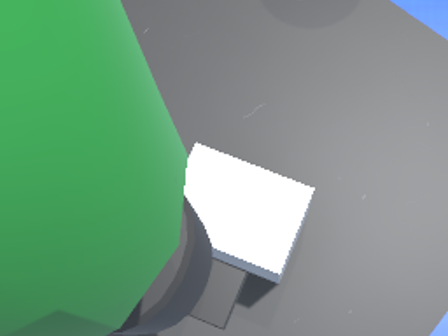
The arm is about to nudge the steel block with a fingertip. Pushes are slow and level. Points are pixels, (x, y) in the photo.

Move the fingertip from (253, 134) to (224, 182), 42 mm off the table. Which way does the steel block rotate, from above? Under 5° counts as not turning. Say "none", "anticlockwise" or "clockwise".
anticlockwise

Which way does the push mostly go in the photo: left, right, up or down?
down
